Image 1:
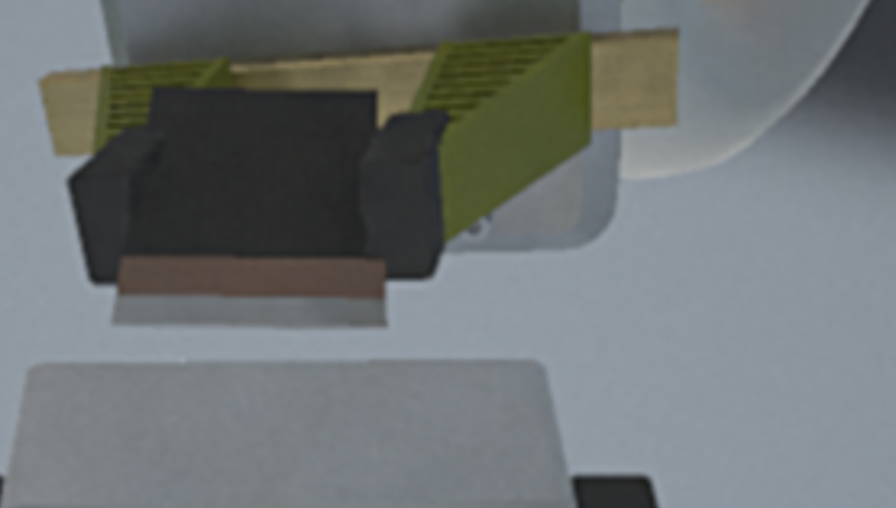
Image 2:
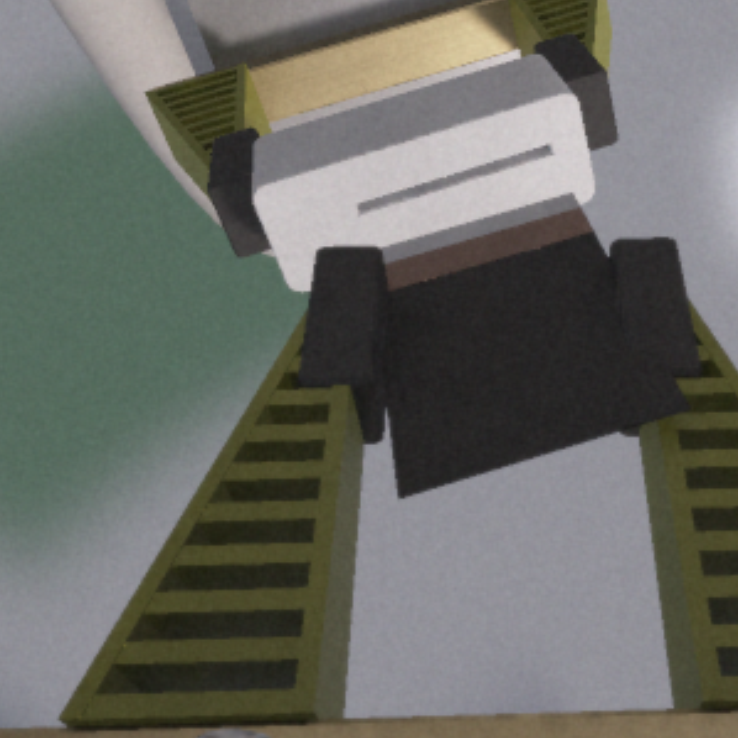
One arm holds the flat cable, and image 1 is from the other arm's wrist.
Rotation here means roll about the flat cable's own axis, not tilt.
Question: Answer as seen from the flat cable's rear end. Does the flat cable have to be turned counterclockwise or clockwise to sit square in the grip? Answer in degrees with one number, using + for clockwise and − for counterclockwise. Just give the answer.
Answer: 11
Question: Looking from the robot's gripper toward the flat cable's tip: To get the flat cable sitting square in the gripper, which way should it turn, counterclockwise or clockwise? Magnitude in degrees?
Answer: 11° clockwise
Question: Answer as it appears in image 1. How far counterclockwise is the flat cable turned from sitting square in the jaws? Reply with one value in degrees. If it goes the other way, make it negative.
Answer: -11
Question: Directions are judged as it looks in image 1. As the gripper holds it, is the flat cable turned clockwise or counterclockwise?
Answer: clockwise
